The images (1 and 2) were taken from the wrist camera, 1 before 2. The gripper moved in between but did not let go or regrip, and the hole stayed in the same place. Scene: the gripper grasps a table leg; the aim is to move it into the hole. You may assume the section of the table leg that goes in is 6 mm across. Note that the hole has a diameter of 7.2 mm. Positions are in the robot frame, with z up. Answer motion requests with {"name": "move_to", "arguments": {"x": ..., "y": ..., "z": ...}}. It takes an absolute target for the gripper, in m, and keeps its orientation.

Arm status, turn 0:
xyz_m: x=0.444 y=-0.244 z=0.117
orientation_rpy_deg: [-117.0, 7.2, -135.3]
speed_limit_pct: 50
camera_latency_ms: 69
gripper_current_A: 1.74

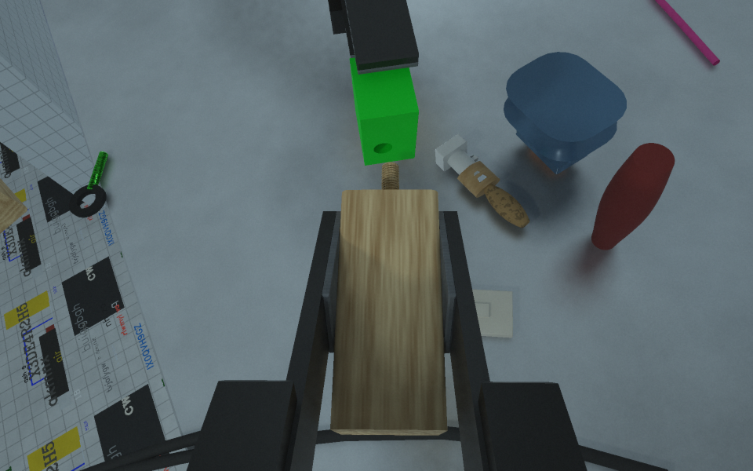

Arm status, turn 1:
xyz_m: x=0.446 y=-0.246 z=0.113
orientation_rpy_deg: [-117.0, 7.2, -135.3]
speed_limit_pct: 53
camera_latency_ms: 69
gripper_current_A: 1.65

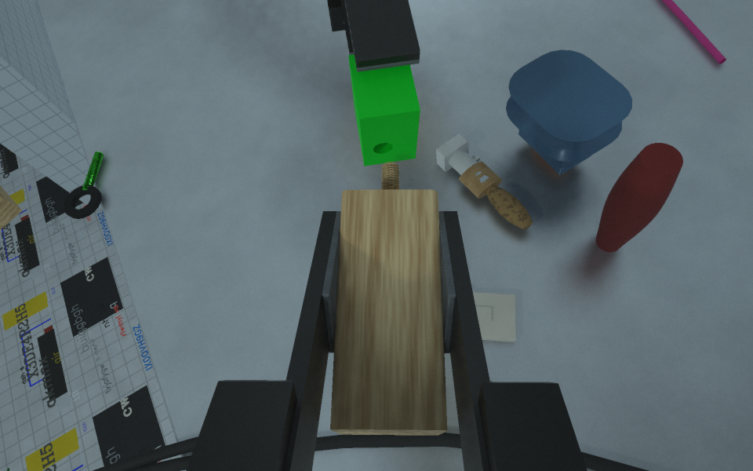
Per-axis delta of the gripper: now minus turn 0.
x=0.002 y=-0.002 z=-0.004
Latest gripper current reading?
1.65 A
